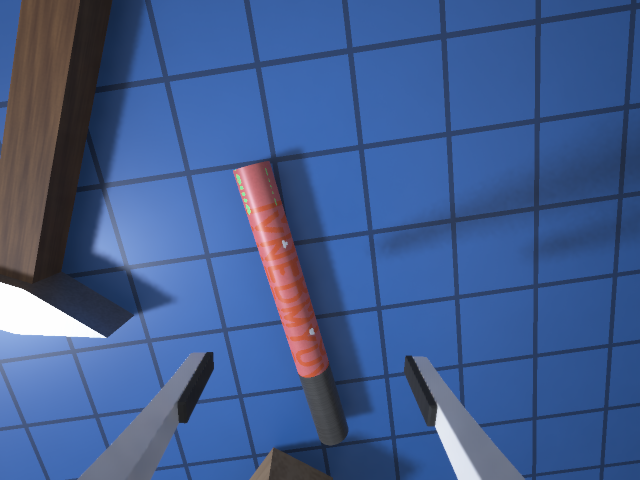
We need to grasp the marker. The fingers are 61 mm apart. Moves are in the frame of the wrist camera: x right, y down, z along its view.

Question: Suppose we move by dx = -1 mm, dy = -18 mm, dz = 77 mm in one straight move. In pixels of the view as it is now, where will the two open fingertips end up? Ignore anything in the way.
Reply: (257, 276) and (366, 279)

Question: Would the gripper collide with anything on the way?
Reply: Yes.

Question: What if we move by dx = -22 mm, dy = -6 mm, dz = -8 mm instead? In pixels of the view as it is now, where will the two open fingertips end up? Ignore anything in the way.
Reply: (131, 349) and (337, 353)
